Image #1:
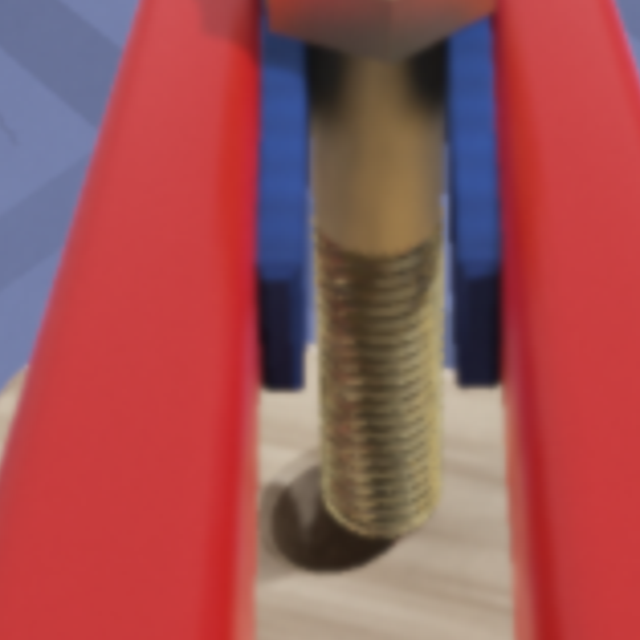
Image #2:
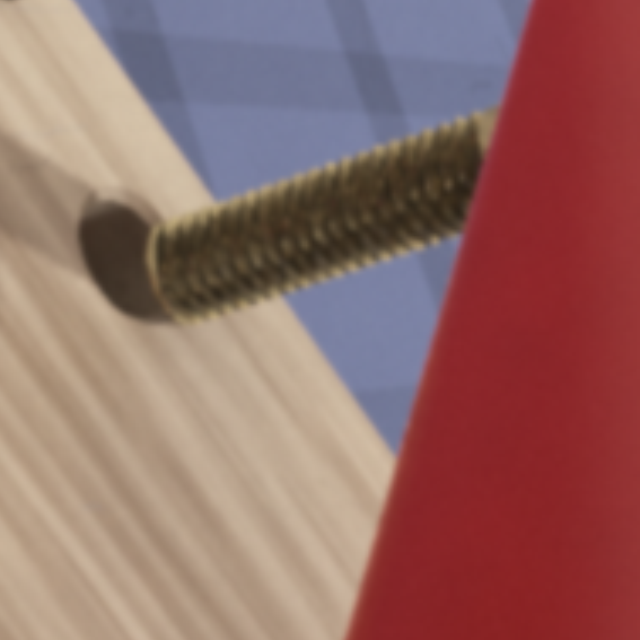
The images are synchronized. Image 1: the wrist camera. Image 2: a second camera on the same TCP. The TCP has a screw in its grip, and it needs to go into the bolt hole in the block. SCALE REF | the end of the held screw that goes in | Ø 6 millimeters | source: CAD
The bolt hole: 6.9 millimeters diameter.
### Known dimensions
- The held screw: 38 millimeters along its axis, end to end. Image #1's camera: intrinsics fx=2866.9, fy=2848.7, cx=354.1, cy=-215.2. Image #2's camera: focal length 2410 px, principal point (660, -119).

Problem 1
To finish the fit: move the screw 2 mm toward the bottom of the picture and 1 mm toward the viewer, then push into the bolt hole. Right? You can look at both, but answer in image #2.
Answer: No. That move goes the wrong way. Tilt the screw's rear end 9 degrees toward the top of the picture and 7 degrees toward the viewer, pivoting on its leading end. Shift the screw 2 mm toward the top of the picture and 1 mm toward the viewer. Then slide it straight in.
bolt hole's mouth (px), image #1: (336, 507)
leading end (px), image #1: (382, 491)
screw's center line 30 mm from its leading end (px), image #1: (375, 43)
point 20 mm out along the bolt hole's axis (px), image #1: (238, 237)
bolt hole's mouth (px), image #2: (133, 254)
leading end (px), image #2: (174, 274)
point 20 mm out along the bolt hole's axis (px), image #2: (421, 93)
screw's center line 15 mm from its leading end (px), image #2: (420, 190)
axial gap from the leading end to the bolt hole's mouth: 1 mm
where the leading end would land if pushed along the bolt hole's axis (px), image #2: (165, 279)
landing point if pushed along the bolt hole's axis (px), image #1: (385, 499)
